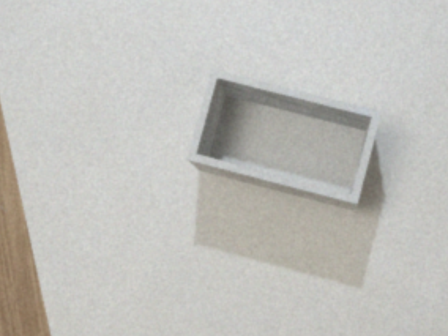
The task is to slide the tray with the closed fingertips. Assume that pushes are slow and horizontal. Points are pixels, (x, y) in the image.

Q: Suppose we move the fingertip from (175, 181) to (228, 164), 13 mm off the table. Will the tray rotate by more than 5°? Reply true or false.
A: true
